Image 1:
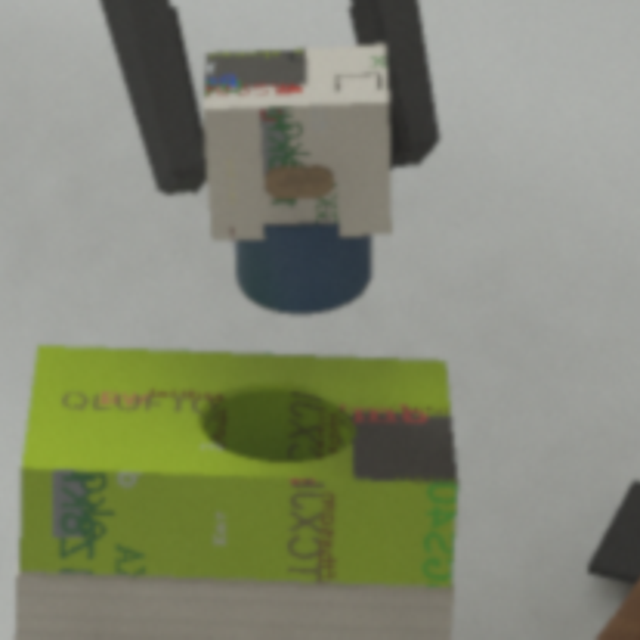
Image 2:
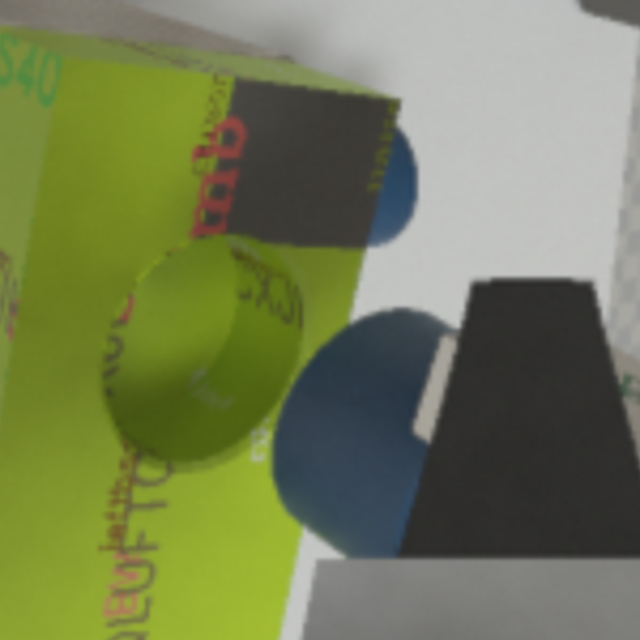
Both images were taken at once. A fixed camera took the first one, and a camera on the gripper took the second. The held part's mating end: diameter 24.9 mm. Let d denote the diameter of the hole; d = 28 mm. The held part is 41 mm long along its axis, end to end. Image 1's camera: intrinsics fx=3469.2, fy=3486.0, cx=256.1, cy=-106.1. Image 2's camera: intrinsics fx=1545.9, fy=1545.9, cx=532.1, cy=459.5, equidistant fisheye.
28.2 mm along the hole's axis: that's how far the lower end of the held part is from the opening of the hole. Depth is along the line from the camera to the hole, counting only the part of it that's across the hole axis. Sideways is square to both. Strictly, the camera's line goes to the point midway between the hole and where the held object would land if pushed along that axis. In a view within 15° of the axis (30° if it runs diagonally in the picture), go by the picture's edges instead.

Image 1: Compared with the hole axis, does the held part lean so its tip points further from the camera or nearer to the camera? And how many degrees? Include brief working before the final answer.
If it were straight, the held part would be seen about 63° from end-on
It's seen about 59° from end-on
Its rear end leans 63 - 59 = 4° nearer to the camera, so its tip points further from the camera
=> Further, 4°

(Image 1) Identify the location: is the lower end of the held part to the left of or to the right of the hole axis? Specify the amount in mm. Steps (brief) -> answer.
Tip at [304, 280], hole at [279, 422]
Gap along the axis ≈ 28.2 mm
Pushed straight in, it lands at [297, 418]
Its miss has a component of 18.4 px to the right
Scale that way ≈ 5.45 px/mm
Offset = 18.4 / 5.45 = 3.4 mm
=> Right, 3.4 mm

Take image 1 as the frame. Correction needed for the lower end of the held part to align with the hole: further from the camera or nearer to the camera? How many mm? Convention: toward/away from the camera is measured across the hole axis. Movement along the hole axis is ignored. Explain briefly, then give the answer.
Image 1: tip at [304, 280], hole at [279, 422]
Image 2: tip at [360, 416], hole at [211, 353]
Let g be the gap along the axis, d the offset away from image 1's camera, and s the offset to the right in image 1
s ≈ 3.4 mm
In image 1 it looks 25.5 mm out along the axis: 0.88 g + 0.48 d = 25.5
In image 2 it looks 16.1 mm out along the axis: 0.65 g - 0.7 d - 0.31 s = 16.1
Solving: g = 28.1 mm, d = 1.6 mm
=> Nearer, 1.6 mm

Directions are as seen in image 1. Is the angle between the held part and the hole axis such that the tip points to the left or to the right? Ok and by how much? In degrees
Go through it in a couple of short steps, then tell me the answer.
Tip at [304, 280]
30 mm back along its center line: [297, 134]
If it were straight, that would be at [312, 127]
The difference has a component of 13.8 px to the left
At about 5.63 px/mm, that's 13.8 / 5.63 = 2.5 mm
Its rear end leans asin(2.5 / 30) = 5° that way, so its tip points to the right
=> Right, 5°
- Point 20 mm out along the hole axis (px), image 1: [283, 324]
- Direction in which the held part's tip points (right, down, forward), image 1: [0.05, 0.90, 0.42]
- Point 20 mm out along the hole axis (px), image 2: [316, 417]
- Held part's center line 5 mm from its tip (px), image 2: [394, 438]
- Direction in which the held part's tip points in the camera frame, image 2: [-0.73, -0.45, 0.51]
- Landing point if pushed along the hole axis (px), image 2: [206, 325]
